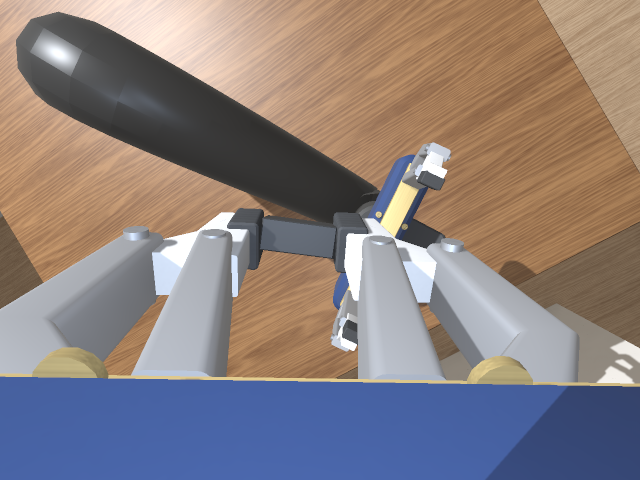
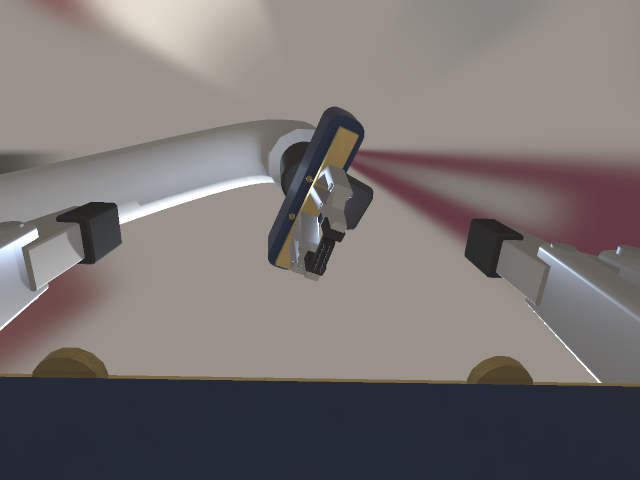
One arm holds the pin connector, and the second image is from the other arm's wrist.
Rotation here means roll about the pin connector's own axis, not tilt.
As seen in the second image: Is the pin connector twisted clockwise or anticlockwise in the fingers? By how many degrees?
5° anticlockwise

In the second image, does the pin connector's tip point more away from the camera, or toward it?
Toward

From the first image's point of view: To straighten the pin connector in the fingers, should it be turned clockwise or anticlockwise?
Anticlockwise

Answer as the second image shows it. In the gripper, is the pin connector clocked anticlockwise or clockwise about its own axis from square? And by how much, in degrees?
5° anticlockwise
